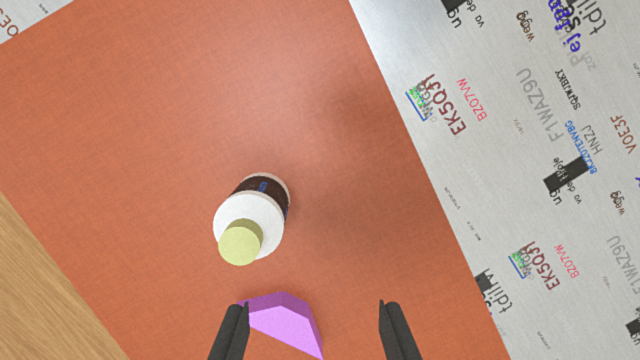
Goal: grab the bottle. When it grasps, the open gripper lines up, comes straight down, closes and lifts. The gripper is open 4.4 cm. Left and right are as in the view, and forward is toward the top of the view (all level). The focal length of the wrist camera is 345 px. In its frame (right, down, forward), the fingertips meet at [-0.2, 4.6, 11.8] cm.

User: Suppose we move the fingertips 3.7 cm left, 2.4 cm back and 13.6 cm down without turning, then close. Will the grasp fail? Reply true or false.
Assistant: true
